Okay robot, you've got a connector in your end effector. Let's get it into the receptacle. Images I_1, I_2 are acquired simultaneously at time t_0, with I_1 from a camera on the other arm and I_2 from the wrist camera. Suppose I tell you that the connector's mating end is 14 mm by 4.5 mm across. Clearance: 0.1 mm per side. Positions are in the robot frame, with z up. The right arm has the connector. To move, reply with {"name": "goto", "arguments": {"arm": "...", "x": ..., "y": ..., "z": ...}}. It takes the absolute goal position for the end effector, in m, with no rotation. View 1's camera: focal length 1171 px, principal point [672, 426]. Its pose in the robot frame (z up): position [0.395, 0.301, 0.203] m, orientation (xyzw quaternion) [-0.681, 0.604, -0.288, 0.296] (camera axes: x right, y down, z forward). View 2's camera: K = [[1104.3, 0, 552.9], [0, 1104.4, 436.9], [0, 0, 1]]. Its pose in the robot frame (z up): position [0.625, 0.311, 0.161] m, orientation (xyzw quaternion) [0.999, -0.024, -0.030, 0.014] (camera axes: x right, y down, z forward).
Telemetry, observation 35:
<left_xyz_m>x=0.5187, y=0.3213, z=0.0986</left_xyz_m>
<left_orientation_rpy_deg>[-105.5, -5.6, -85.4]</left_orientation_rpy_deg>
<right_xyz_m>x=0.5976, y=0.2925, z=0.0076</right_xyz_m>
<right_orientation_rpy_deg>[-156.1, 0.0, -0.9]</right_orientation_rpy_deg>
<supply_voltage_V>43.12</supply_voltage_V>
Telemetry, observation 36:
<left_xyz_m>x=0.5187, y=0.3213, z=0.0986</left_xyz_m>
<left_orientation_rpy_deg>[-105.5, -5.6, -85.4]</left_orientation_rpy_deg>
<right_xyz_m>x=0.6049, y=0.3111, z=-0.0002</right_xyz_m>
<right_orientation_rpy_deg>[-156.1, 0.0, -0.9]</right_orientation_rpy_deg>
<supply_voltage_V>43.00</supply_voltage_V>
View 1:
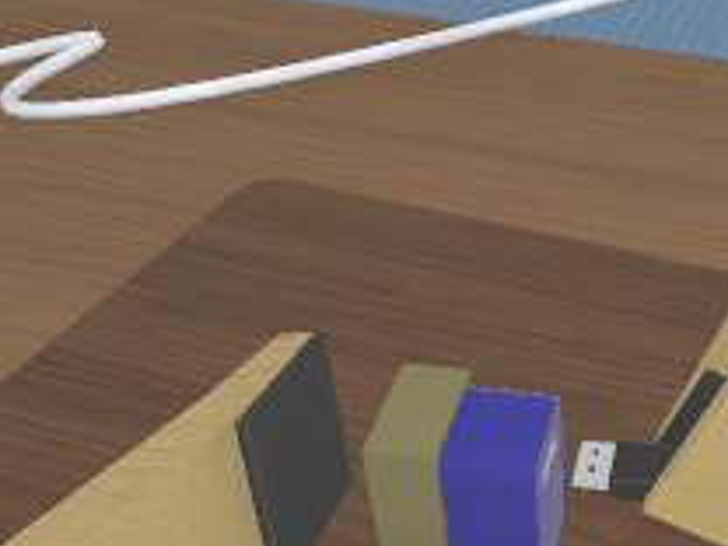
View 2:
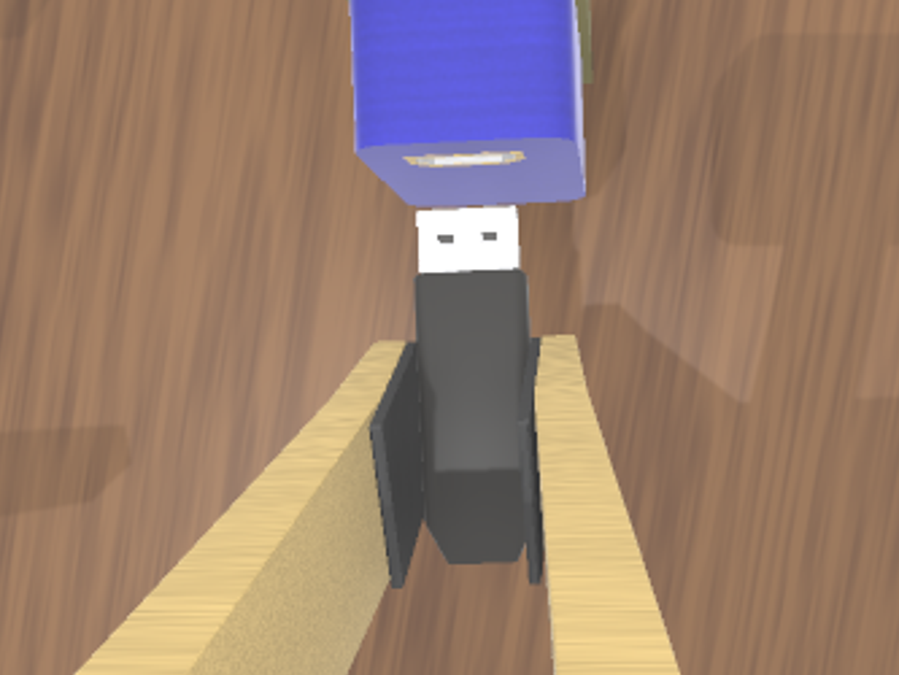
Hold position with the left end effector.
{"name": "goto", "arguments": {"arm": "left", "x": 0.5187, "y": 0.3213, "z": 0.0986}}
